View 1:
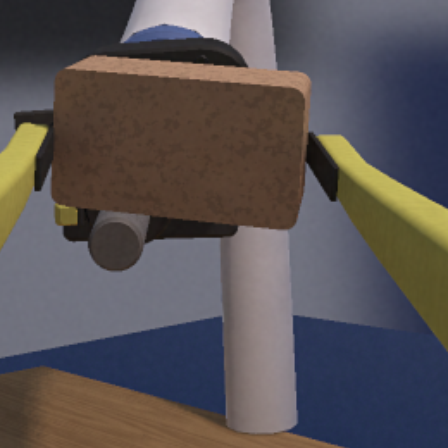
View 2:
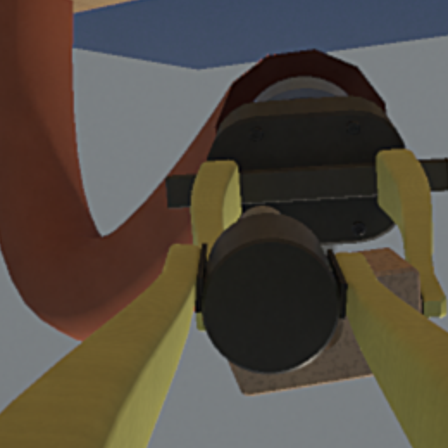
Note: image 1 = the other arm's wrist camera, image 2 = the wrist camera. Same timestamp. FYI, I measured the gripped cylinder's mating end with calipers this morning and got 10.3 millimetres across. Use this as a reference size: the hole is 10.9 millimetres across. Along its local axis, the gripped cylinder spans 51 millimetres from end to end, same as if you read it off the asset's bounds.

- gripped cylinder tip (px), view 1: [115, 245]
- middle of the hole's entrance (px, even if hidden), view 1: [176, 134]
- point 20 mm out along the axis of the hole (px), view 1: [197, 111]
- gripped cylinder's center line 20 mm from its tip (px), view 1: [124, 216]
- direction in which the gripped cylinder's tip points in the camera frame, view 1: [0.00, 0.05, -1.00]
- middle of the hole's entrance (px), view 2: [318, 327]
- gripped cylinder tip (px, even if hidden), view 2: [261, 231]
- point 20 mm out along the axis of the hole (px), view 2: [346, 365]
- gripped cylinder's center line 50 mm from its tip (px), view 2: [271, 305]
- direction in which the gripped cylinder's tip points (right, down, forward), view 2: [-0.04, -0.08, 1.00]
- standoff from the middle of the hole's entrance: 3.1 mm
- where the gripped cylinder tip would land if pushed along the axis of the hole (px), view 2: [258, 227]
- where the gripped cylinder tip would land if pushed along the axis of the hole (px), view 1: [110, 251]
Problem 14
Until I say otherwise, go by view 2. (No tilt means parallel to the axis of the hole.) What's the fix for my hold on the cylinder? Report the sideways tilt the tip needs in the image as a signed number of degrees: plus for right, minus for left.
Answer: -10°
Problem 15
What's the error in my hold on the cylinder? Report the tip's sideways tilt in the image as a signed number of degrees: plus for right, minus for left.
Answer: 10°
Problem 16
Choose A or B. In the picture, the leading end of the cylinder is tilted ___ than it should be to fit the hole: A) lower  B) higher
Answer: A
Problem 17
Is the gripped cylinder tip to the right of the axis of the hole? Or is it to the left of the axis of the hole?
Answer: left
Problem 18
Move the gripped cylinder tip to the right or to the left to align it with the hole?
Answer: right
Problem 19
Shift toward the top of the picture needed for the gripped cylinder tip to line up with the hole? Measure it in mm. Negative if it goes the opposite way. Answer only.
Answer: -22.0
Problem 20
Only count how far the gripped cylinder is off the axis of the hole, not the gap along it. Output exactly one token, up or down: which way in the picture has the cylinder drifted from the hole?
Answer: up
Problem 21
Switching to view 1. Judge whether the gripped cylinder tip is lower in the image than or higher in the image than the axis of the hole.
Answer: lower
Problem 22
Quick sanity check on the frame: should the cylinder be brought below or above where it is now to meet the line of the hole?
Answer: Above
